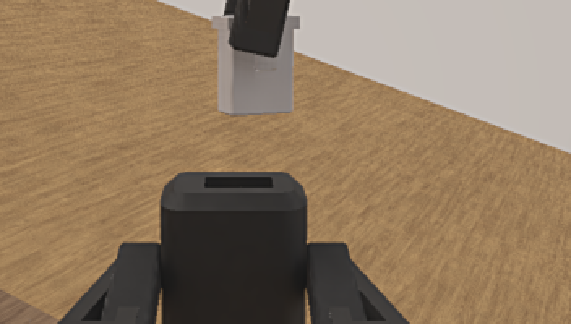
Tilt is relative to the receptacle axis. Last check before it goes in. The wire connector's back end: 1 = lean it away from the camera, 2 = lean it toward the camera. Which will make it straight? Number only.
2
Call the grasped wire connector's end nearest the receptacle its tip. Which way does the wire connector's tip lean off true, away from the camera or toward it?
Toward
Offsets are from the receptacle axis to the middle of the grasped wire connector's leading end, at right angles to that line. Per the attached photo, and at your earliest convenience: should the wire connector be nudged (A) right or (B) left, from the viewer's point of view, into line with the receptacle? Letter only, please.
B
